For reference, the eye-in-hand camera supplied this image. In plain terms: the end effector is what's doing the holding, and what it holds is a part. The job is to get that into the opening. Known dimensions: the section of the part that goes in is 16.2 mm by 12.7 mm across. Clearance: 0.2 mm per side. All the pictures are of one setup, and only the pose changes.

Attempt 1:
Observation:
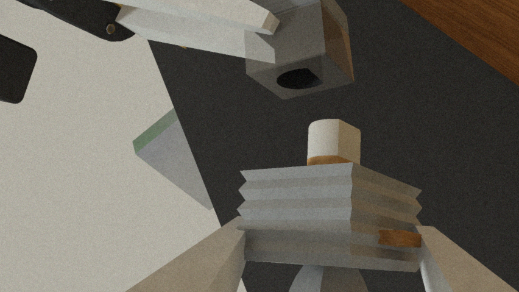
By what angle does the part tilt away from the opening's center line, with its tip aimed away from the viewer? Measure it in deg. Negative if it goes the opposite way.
-2.5
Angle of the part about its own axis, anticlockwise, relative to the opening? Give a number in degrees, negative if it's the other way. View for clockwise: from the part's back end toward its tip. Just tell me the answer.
9.6
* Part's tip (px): [336, 126]
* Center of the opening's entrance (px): [302, 79]

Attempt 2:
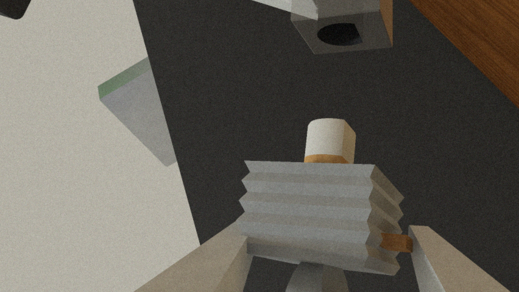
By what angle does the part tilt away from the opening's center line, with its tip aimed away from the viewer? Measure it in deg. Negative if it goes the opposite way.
1.3
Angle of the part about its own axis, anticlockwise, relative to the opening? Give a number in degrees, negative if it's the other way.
2.6
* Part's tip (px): [335, 126]
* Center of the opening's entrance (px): [343, 34]

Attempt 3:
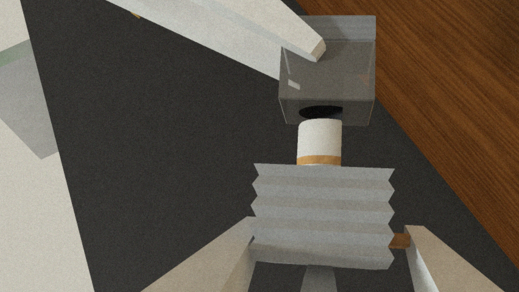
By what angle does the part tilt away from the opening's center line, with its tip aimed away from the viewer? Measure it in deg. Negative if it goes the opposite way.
0.0
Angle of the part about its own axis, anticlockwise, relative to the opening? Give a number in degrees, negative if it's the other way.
0.0
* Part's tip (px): [325, 125]
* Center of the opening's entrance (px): [326, 113]

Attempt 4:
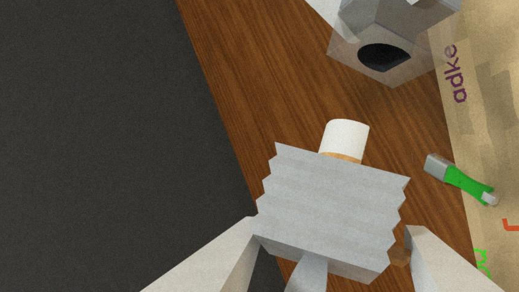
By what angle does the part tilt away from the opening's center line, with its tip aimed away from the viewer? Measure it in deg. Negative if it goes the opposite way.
-2.4
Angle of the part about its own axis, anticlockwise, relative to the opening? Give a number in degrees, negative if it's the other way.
30.0
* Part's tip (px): [353, 130]
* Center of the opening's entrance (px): [384, 58]

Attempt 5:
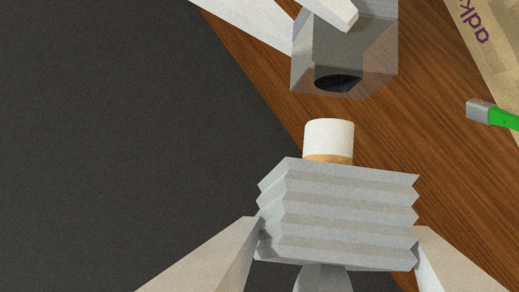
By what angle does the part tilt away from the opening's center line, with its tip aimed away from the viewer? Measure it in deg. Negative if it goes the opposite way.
1.6
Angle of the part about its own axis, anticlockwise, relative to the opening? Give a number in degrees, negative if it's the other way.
1.3
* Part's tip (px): [332, 126]
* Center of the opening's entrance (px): [340, 83]

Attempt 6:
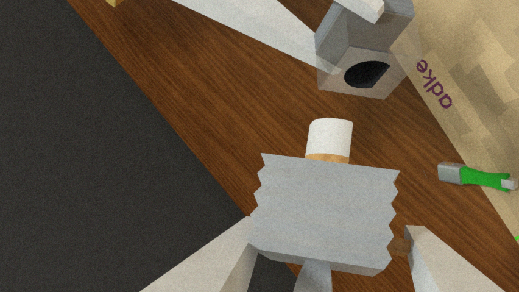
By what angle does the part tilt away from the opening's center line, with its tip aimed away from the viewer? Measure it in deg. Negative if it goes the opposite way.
-9.8
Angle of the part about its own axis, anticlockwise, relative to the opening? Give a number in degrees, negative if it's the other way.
23.1
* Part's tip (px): [336, 126]
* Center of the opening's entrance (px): [368, 75]

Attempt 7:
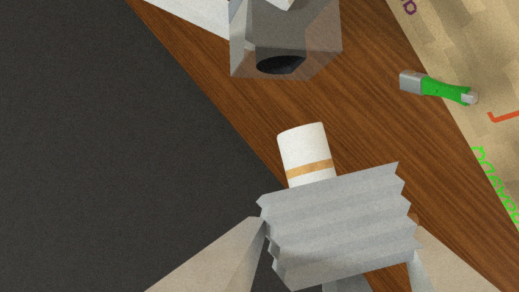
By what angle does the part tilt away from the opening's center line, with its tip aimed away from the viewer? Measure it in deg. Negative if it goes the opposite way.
-4.3
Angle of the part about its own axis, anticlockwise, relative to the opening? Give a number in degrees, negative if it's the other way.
14.4
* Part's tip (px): [303, 129]
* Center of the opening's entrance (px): [283, 65]

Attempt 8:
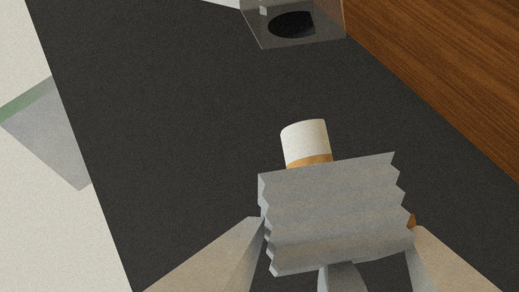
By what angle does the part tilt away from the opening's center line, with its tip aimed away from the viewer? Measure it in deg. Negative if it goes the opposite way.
0.9
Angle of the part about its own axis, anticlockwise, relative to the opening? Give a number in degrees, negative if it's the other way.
-13.7
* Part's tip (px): [306, 128]
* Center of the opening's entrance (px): [296, 25]
